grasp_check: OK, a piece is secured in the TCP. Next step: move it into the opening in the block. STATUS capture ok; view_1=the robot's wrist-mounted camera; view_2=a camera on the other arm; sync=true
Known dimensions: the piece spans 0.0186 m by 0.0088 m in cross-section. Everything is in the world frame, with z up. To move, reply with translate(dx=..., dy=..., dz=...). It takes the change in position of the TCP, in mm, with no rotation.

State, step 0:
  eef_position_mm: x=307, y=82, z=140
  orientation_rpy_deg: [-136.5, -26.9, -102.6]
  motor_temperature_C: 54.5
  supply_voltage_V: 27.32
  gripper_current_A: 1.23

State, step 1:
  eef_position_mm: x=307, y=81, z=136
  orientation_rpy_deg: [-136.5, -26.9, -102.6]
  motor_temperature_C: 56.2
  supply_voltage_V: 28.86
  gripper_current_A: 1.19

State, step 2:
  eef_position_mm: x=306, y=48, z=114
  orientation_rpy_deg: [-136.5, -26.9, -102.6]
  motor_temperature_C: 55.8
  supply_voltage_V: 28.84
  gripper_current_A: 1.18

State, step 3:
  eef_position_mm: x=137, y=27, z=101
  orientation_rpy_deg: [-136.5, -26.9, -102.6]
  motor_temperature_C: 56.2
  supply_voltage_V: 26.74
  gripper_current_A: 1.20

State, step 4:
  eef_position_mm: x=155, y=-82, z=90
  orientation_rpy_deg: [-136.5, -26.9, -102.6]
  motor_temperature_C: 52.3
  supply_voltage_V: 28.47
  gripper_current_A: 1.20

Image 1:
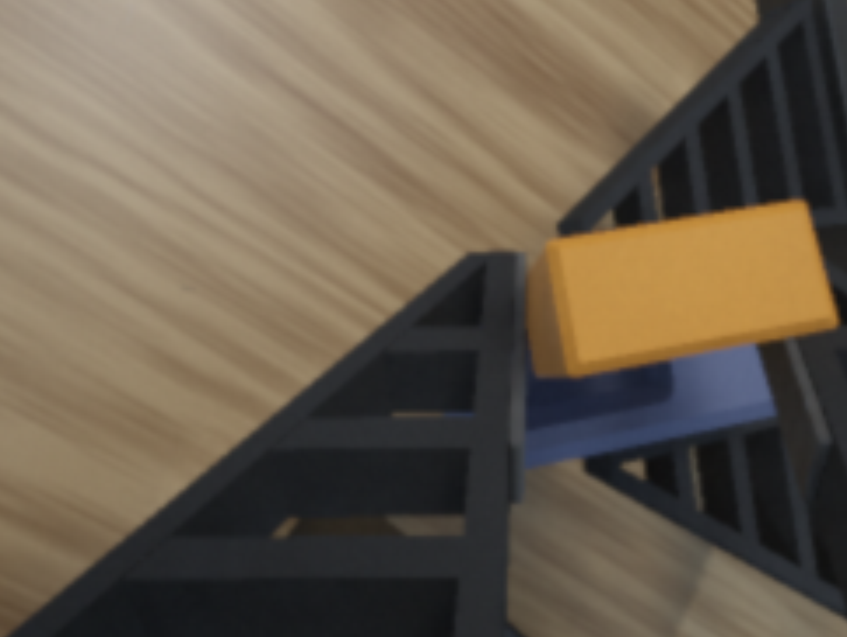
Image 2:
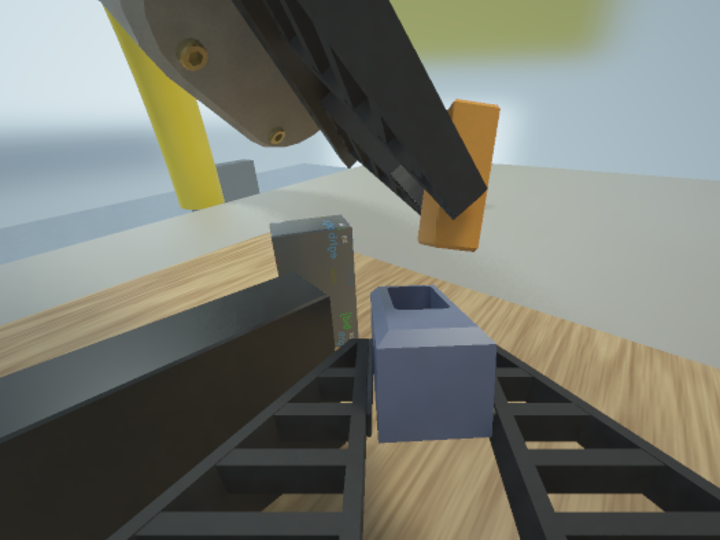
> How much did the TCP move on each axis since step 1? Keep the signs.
x=-152, y=-163, z=-46
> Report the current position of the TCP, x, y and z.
x=155, y=-82, z=90
